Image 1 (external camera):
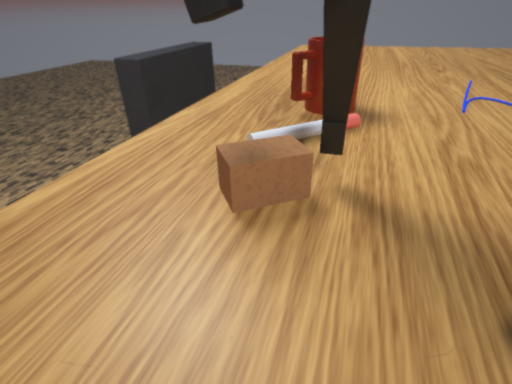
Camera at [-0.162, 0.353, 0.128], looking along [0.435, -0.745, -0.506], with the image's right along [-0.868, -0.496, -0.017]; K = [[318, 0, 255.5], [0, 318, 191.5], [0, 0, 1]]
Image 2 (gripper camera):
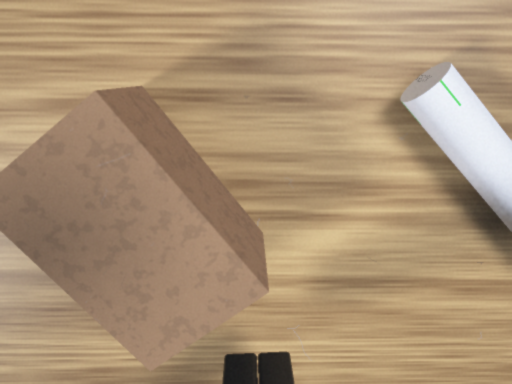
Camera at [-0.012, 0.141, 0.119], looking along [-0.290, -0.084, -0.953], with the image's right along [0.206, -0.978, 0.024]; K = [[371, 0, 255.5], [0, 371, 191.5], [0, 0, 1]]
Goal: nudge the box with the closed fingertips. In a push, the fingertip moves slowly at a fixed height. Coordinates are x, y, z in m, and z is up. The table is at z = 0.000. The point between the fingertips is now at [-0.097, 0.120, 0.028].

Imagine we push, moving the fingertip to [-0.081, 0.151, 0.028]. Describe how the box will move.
It slides, and turns clockwise by about 15° (seen from above).

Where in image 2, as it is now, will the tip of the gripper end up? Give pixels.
[163, 315]

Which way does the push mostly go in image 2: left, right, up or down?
left

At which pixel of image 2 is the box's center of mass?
[145, 219]

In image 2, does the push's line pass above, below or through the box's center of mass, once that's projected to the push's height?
Below it

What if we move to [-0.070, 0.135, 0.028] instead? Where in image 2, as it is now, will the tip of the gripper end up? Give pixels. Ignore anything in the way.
[224, 292]

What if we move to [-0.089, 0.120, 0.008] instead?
[260, 313]
